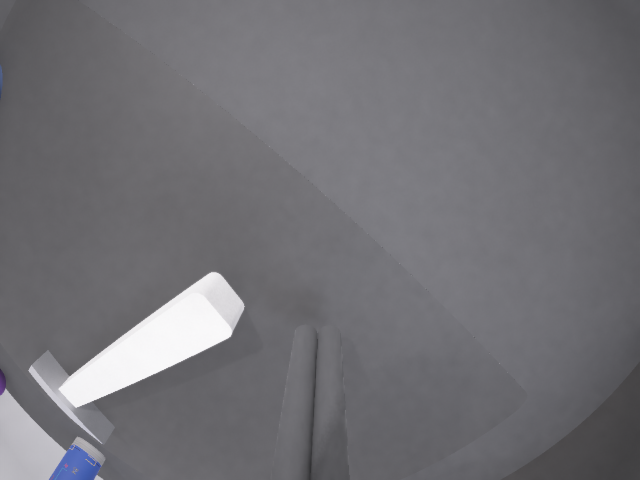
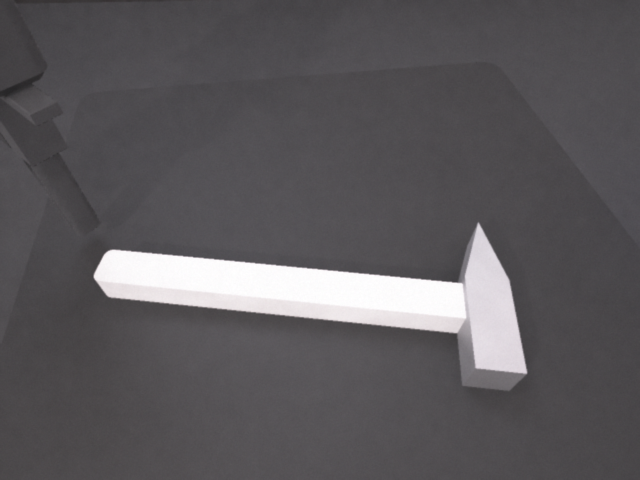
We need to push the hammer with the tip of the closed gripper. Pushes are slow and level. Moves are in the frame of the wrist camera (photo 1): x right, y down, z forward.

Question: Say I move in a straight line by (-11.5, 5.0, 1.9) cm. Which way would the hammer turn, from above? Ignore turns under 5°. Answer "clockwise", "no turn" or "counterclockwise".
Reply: no turn
